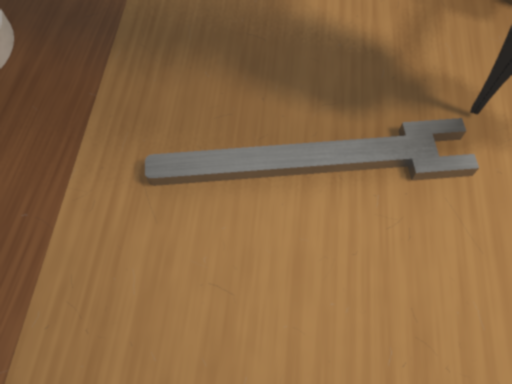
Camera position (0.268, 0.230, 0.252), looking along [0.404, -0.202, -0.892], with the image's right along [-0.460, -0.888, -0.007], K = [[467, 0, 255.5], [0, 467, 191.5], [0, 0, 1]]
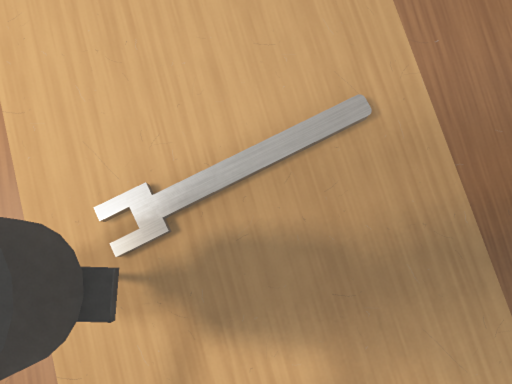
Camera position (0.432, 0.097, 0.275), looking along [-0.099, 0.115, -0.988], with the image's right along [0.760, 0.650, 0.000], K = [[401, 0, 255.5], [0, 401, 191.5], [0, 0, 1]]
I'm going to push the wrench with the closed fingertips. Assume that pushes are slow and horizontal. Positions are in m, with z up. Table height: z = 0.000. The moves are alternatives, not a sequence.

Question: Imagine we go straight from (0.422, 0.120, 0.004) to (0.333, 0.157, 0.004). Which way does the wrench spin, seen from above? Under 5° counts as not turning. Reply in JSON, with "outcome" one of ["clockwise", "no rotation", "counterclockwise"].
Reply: {"outcome": "counterclockwise"}

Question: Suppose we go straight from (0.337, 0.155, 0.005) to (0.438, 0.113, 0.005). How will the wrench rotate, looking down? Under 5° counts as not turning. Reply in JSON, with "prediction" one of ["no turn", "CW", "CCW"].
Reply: {"prediction": "CW"}

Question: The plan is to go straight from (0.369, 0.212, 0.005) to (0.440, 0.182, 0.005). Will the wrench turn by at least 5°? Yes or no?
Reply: Yes

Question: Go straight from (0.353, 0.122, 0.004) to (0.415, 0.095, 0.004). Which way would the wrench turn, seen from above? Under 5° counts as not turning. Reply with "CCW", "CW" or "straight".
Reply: CCW

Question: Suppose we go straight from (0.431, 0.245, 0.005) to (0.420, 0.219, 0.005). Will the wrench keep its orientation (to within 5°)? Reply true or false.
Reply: true
